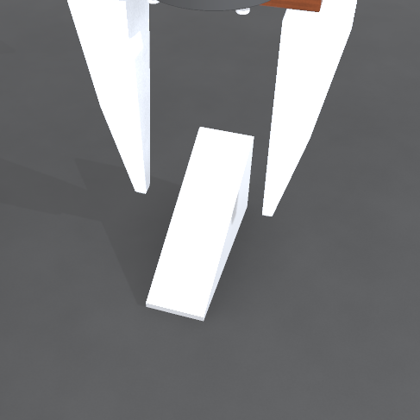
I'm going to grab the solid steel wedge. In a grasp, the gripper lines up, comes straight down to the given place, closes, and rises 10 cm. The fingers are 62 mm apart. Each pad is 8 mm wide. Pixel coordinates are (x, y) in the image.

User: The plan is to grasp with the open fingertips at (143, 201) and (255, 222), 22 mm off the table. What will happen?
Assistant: It's held firmly, and lifts cleanly.
